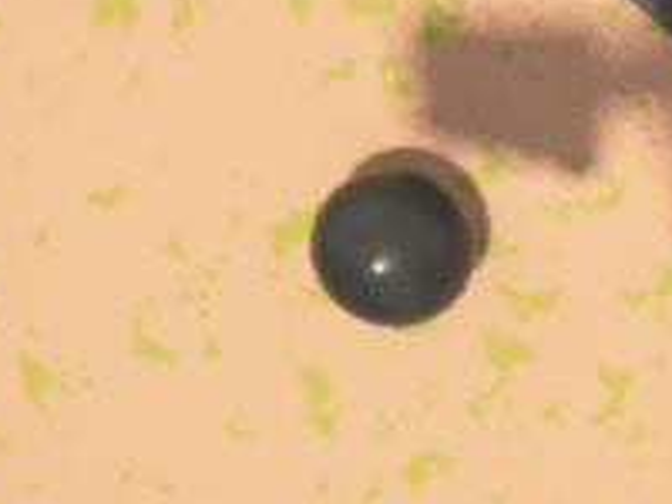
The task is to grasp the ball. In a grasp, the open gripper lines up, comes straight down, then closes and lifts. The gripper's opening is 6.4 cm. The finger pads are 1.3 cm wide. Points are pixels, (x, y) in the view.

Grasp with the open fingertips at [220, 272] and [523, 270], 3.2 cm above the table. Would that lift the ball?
No
